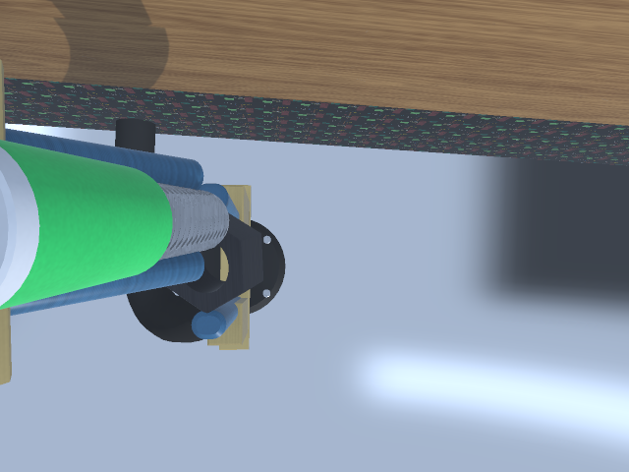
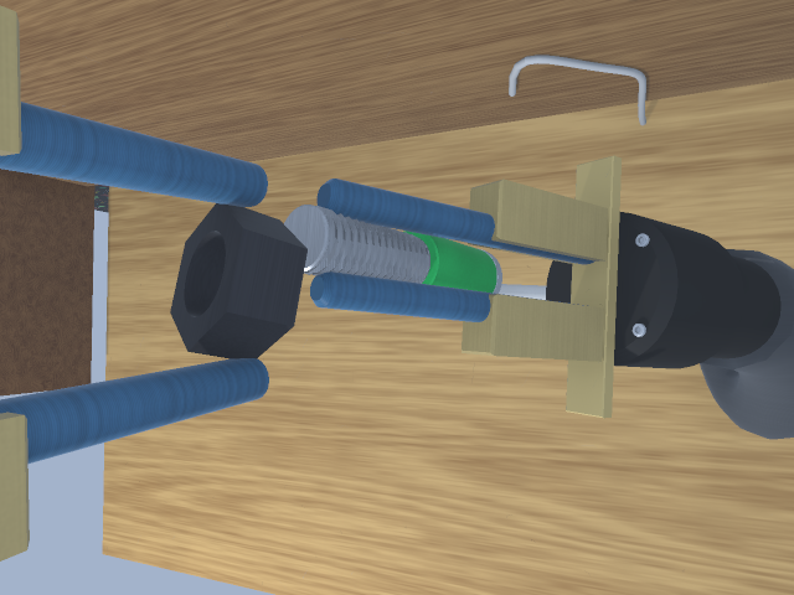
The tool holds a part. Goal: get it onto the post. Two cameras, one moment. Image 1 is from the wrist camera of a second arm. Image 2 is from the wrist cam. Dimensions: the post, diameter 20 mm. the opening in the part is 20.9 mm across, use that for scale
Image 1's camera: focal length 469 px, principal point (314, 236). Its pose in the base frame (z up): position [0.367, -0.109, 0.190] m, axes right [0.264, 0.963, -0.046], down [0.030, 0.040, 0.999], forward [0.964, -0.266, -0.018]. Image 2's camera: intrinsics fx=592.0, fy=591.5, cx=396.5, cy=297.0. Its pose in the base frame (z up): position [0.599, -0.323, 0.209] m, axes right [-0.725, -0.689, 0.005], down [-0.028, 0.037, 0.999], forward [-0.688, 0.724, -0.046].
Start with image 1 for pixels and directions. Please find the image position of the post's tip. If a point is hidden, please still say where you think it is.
(201, 220)
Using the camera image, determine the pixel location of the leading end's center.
(202, 265)
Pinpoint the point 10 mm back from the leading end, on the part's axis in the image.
(216, 259)
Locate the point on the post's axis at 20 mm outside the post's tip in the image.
(220, 219)
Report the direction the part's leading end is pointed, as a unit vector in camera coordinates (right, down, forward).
[-0.30, 0.16, -0.94]
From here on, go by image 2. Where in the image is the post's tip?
(301, 237)
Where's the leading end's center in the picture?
(267, 290)
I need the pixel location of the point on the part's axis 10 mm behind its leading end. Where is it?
(231, 280)
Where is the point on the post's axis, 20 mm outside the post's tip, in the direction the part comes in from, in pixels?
(243, 223)
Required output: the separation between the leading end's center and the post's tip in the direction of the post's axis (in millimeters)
14.8
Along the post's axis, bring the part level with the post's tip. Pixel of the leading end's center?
(309, 295)
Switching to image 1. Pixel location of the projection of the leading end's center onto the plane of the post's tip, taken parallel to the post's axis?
(187, 269)
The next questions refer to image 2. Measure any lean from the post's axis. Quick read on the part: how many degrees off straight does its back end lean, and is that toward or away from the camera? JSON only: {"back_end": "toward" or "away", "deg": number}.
{"back_end": "away", "deg": 12}
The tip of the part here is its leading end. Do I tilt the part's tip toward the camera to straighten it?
No.
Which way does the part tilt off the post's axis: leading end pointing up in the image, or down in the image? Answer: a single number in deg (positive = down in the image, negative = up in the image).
5
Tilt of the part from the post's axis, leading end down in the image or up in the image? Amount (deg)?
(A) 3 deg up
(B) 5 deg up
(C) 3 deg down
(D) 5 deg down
D
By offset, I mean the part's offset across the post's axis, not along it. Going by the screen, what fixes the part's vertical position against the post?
Bring it higher
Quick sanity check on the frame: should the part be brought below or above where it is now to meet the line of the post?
Above
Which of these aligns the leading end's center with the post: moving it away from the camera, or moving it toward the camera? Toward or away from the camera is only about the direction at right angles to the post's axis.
away
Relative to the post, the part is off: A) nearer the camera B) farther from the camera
A
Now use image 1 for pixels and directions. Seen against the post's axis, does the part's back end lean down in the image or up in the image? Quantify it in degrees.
5 deg up
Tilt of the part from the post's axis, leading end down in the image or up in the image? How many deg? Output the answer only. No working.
5 deg down
